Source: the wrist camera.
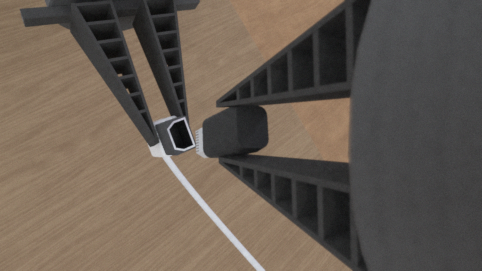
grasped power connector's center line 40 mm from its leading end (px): (244,129)
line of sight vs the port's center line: 21.7 degrees
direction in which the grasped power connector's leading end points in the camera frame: [-0.50, 0.14, 0.86]
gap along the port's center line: 30.4 mm
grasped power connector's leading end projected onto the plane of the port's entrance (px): (182,143)
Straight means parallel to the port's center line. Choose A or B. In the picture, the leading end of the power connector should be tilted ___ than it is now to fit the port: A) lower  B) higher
B
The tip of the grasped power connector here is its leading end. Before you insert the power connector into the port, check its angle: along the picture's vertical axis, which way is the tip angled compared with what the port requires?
Down
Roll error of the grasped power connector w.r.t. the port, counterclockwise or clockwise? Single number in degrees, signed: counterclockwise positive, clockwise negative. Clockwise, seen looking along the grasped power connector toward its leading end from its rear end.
-22.7
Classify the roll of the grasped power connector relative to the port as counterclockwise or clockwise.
clockwise
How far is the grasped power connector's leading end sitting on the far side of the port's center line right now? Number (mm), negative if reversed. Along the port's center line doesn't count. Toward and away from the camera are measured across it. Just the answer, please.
0.6
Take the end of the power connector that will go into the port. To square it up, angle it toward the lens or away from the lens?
Toward the lens
